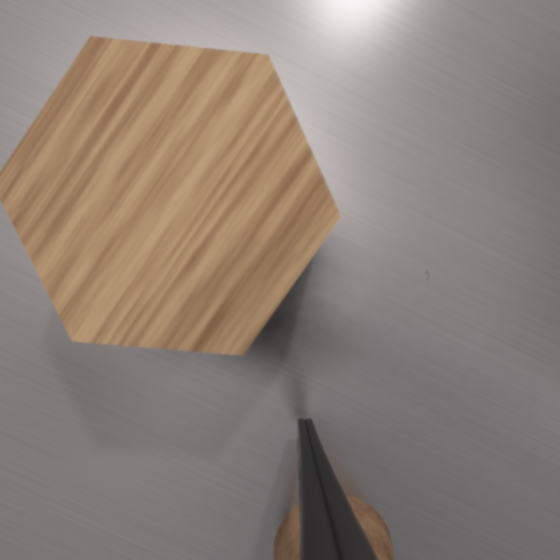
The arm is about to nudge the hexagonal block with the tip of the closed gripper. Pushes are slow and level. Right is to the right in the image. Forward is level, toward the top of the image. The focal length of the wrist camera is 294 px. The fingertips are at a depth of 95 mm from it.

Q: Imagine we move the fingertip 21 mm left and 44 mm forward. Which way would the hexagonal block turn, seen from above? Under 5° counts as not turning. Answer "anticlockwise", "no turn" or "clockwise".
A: no turn

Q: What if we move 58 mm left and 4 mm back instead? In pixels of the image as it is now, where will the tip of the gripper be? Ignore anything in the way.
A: (122, 445)
